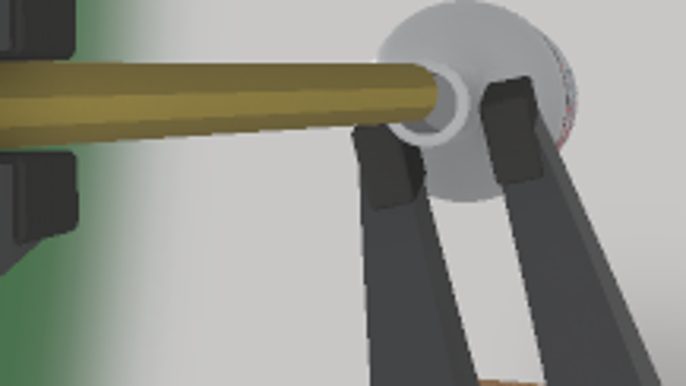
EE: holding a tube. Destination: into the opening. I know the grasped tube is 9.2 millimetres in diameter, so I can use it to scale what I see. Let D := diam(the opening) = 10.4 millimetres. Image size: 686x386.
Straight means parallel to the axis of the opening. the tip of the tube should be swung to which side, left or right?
left
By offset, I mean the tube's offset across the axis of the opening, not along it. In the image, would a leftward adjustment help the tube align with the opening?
No
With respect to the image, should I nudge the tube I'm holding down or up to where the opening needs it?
down
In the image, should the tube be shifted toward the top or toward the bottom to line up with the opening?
Toward the bottom
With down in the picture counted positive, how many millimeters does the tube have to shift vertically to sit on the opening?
2 mm
